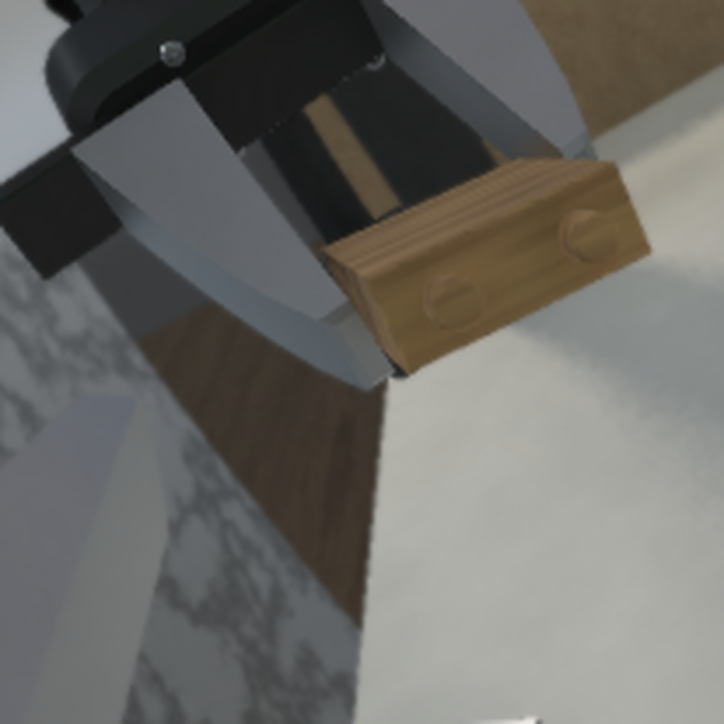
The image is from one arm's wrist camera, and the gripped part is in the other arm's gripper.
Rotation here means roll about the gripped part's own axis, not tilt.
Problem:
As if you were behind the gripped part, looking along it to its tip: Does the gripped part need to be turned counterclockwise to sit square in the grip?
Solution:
No
